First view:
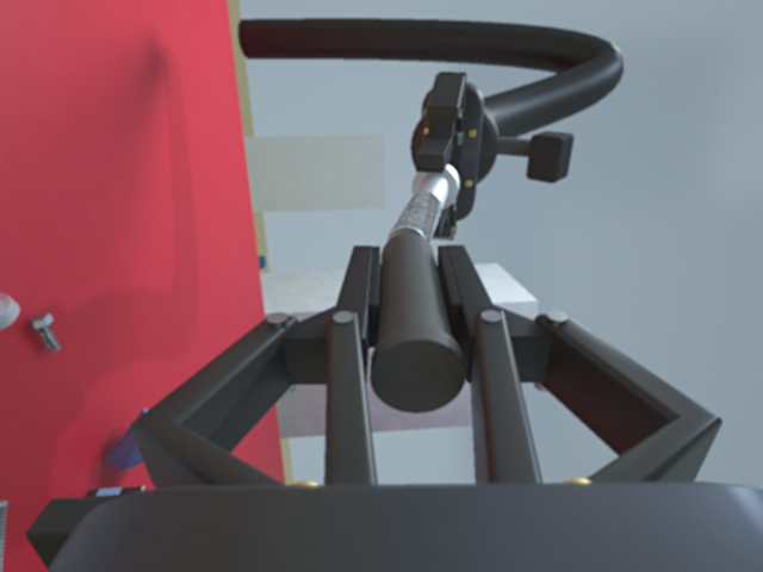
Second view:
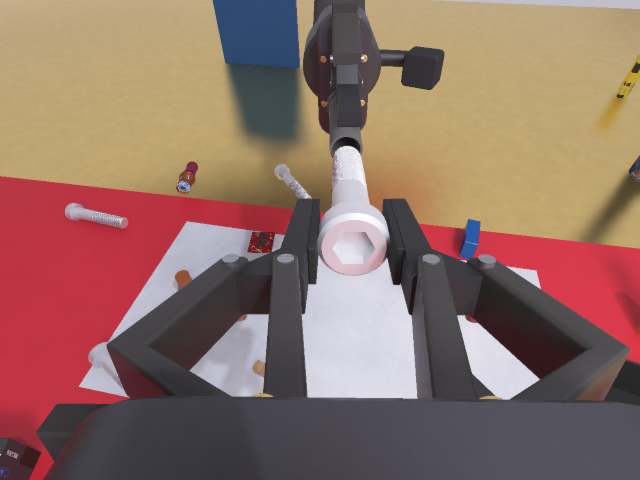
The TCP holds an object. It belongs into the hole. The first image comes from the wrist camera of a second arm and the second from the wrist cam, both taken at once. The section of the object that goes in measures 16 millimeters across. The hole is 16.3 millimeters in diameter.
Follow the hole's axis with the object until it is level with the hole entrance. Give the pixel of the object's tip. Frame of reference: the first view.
[407, 257]

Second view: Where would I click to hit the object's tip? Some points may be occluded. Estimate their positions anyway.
[347, 159]

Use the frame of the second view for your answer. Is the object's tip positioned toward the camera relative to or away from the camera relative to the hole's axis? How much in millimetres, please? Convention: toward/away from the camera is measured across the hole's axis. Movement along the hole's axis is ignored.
Away, 0.1 mm

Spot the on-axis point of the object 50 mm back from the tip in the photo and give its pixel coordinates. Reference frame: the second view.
[349, 196]

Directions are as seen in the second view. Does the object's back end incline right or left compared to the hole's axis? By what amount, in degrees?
0.0°

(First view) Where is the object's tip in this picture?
[406, 246]

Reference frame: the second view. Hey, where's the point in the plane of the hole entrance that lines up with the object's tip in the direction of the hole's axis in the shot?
[346, 150]

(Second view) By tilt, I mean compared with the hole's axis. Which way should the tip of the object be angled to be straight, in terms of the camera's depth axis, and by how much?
Toward the camera, 12.7°

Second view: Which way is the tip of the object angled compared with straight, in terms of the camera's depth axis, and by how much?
Away from the camera, 12.7°

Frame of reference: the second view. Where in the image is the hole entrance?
[346, 150]

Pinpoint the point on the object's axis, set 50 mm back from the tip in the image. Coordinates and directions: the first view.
[425, 206]

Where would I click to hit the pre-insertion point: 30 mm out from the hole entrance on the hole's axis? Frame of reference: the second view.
[348, 179]

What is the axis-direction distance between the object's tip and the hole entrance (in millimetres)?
10.3 mm

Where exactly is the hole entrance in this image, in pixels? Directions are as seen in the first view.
[407, 257]

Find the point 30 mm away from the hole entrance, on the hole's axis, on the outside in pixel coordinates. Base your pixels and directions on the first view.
[404, 226]

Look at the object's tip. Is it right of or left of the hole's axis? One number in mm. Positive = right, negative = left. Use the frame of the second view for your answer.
0.0

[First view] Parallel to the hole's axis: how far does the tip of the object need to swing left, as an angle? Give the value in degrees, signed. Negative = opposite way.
-12.5
